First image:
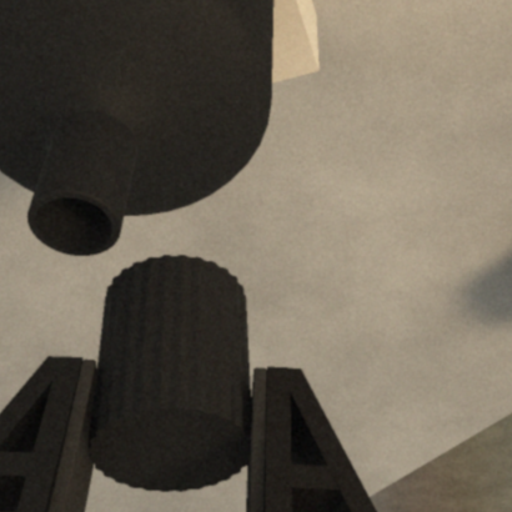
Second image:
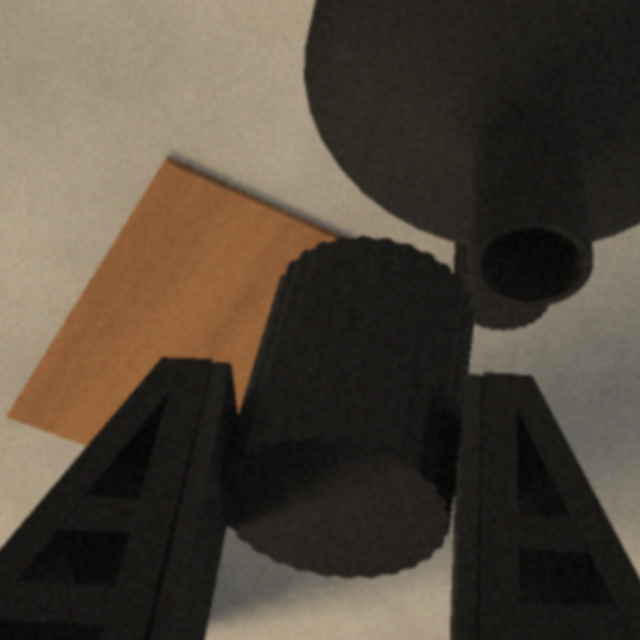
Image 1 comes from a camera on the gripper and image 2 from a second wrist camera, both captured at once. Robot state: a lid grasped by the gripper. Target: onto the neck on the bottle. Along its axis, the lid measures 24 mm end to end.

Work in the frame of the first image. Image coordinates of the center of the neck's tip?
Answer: (74, 225)
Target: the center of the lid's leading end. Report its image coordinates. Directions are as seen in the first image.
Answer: (176, 302)
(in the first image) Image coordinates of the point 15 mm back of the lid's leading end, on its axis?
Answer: (173, 390)
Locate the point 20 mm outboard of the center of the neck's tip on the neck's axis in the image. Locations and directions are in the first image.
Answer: (46, 331)
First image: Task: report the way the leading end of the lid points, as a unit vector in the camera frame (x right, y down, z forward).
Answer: [-0.06, -0.70, 0.71]
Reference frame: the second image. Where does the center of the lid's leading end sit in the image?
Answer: (375, 309)
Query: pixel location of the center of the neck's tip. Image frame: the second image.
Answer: (531, 265)
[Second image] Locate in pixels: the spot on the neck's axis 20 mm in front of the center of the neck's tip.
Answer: (535, 409)
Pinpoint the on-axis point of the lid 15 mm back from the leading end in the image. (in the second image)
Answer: (350, 427)
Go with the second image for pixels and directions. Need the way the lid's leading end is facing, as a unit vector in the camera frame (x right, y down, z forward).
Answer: [0.08, -0.63, 0.77]
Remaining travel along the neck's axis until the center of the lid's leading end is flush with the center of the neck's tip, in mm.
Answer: 11.0 mm
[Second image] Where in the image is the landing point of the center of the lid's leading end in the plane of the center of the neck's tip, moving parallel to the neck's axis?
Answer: (383, 234)
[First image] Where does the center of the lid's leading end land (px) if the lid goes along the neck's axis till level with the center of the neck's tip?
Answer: (183, 247)
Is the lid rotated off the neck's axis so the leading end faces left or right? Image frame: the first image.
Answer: Left
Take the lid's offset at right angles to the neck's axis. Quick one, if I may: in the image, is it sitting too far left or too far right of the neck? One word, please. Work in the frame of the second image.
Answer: left
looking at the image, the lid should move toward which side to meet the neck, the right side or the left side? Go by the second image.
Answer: the right side
